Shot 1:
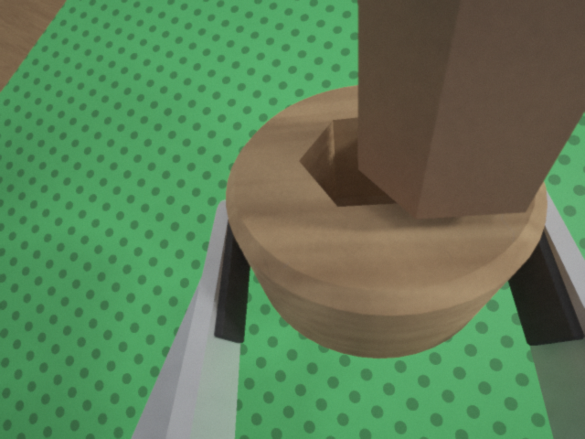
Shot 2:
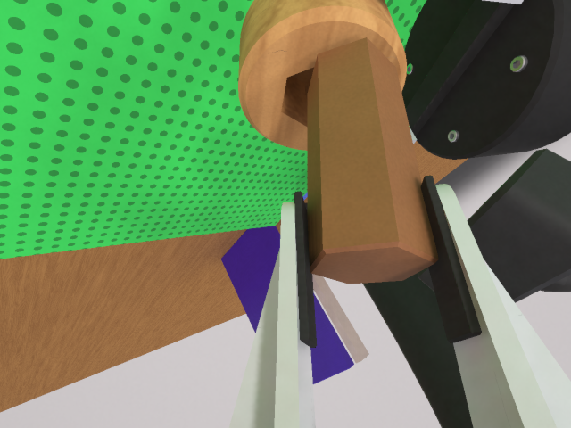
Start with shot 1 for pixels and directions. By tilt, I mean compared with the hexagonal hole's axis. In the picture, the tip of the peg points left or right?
right
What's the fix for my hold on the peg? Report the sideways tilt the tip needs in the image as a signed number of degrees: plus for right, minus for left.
-2°
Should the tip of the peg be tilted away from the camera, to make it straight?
Yes
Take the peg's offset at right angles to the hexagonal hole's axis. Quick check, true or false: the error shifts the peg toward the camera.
True
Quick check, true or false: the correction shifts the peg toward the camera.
False
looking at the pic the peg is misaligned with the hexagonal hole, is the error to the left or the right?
to the right
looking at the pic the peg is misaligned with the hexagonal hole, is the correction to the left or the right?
to the left
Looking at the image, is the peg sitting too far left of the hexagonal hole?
No
